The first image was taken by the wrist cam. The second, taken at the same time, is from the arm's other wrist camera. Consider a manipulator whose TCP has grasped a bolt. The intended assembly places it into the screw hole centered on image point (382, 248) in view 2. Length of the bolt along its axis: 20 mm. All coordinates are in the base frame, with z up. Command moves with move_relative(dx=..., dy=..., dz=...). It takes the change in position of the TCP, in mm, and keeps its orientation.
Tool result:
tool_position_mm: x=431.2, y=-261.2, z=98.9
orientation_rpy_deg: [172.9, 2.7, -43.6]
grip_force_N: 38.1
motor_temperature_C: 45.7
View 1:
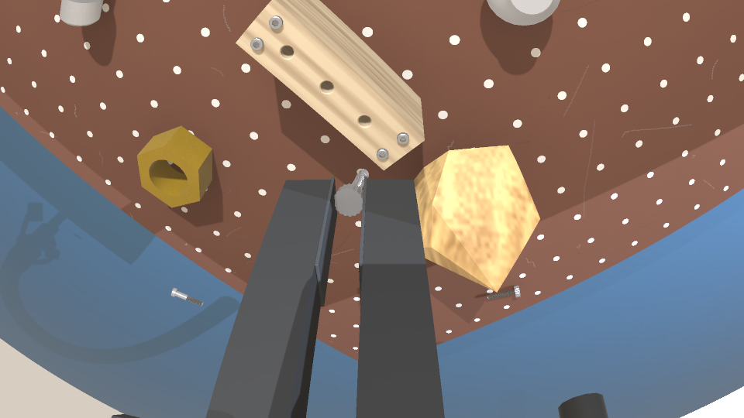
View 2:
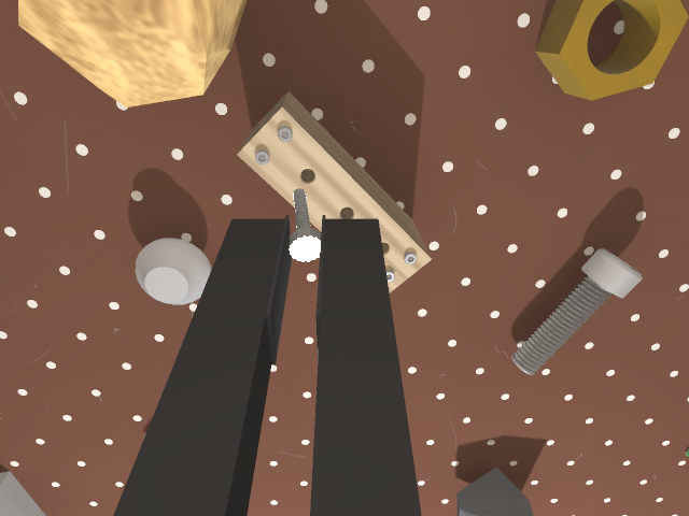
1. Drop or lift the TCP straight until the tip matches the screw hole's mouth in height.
move_relative(dx=0.0, dy=0.0, dz=-24.1)

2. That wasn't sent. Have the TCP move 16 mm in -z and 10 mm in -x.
move_relative(dx=-10.0, dy=0.0, dz=-16.0)

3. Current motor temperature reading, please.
45.7 C
